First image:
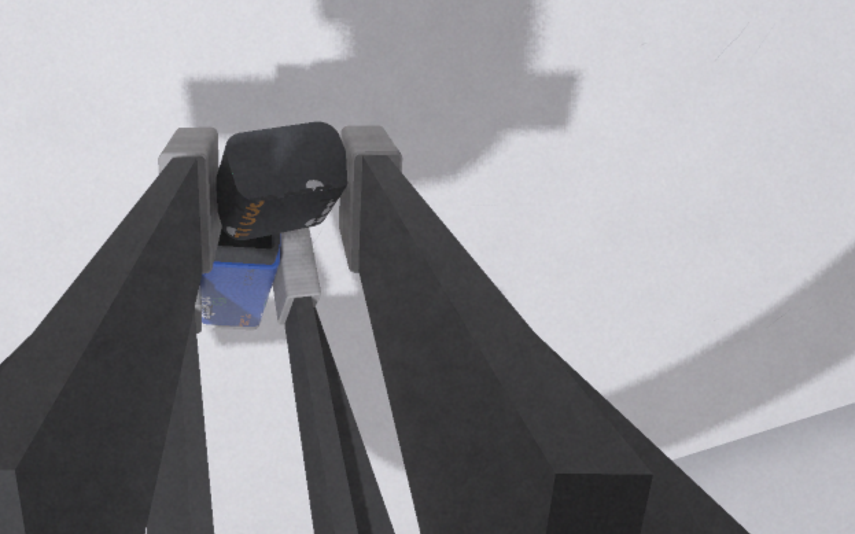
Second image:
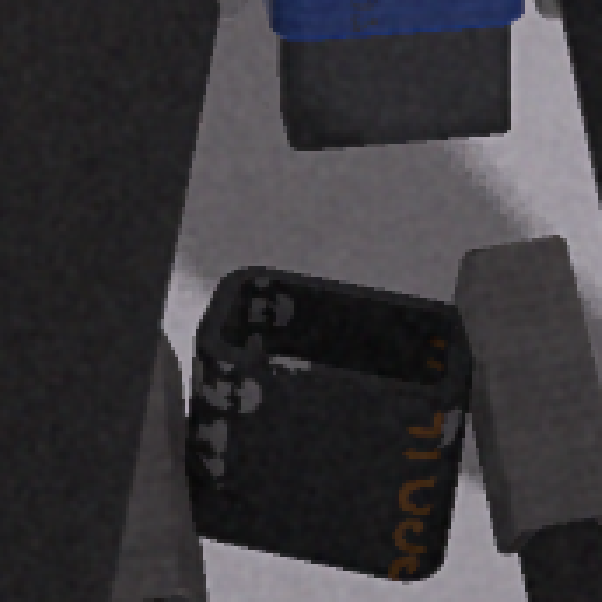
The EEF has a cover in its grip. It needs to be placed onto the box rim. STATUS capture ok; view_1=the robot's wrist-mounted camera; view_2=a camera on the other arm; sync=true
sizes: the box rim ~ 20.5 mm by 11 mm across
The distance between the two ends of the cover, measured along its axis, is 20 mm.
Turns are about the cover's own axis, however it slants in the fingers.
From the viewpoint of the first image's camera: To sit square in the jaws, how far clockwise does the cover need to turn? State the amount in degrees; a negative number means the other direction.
17

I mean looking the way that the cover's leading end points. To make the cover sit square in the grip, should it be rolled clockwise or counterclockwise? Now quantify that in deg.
17 degrees clockwise

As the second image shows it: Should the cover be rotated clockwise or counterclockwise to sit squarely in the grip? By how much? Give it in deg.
17 degrees counterclockwise

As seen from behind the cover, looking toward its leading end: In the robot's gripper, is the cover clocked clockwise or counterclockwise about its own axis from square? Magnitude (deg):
17 degrees counterclockwise
